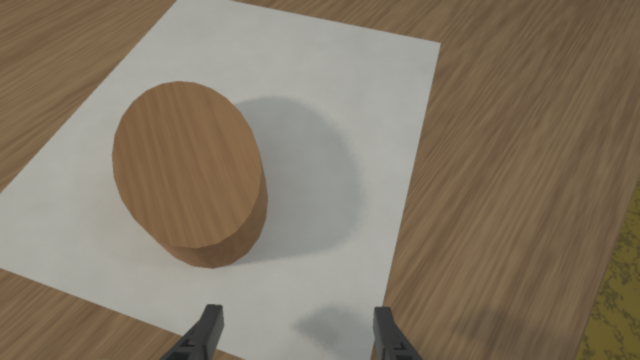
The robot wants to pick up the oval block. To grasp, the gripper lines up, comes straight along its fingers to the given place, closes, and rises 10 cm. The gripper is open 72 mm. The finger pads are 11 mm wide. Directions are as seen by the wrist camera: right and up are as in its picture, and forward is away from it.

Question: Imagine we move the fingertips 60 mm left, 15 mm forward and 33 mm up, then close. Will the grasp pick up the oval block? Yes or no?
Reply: No
